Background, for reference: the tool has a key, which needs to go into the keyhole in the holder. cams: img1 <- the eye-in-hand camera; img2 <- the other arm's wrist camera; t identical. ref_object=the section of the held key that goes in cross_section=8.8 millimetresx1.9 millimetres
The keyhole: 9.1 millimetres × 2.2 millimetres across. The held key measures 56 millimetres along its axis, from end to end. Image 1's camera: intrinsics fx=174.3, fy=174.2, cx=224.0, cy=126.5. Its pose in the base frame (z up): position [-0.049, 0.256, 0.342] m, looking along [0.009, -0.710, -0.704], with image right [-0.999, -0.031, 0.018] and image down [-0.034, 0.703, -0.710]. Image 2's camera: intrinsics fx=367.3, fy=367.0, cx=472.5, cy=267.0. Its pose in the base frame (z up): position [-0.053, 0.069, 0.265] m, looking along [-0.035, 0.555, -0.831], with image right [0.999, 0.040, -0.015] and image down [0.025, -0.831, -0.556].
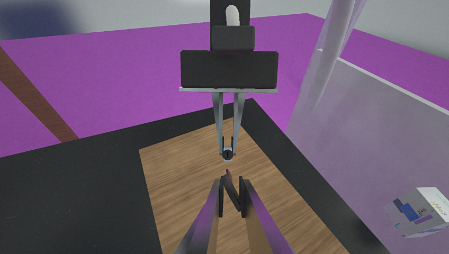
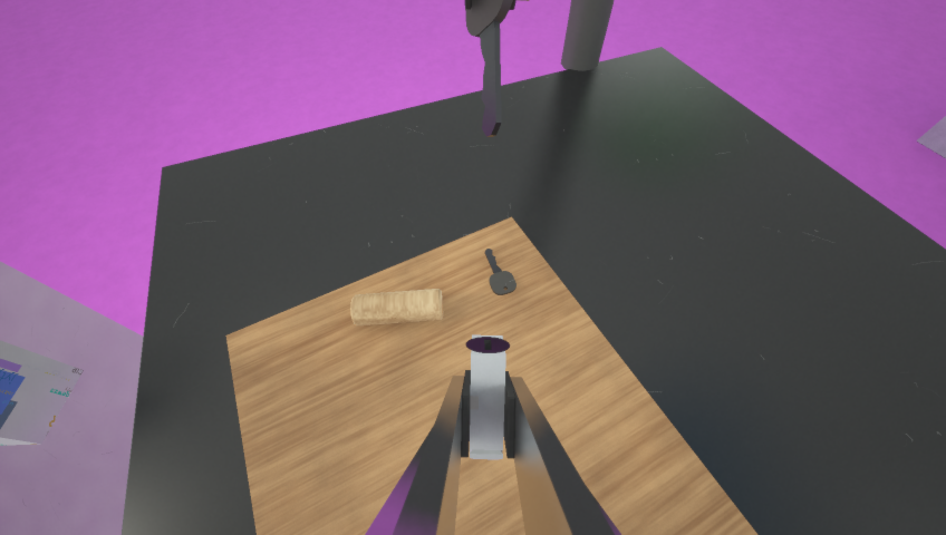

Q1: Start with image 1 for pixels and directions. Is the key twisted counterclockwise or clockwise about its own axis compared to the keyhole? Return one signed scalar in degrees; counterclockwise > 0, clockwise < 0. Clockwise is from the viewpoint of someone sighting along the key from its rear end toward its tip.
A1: 30
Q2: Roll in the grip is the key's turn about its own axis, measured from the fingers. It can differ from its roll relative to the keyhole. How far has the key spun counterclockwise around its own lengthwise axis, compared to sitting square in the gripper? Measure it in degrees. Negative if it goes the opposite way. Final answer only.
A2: 30
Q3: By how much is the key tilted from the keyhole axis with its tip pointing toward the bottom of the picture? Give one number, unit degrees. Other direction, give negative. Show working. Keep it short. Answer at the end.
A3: Tip at [228, 172]
50 mm back along its center line: [233, 196]
If it were straight, that would be at [230, 192]
The difference has a component of 3.8 px toward the bottom of the picture
At about 1.45 px/mm, that's 3.8 / 1.45 = 2.6 mm
Its rear end leans asin(2.6 / 50) = 3° that way, so its tip points toward the top of the picture
So: -3
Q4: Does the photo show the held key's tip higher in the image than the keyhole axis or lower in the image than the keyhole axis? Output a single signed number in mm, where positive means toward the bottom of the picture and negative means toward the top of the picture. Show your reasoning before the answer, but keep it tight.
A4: Tip at [228, 172], keyhole at [227, 154]
Gap along the axis ≈ 67.0 mm
Pushed straight in, it lands at [227, 158]
Its miss has a component of 3.3 px toward the bottom of the picture
Scale that way ≈ 0.73 px/mm
Offset = 3.3 / 0.73 = 4.5 mm
So: 4.5
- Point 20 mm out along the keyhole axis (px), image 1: [227, 157]
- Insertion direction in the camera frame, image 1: [0.00, -0.02, 1.00]
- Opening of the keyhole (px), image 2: [487, 344]
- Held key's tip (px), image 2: [491, 136]
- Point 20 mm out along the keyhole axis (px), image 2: [489, 285]
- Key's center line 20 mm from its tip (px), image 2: [490, 68]
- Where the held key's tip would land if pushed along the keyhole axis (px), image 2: [487, 339]
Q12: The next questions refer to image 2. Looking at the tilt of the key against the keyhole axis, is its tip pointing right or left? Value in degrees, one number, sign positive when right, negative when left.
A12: 2
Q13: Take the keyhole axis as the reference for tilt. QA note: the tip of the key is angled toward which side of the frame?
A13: Right
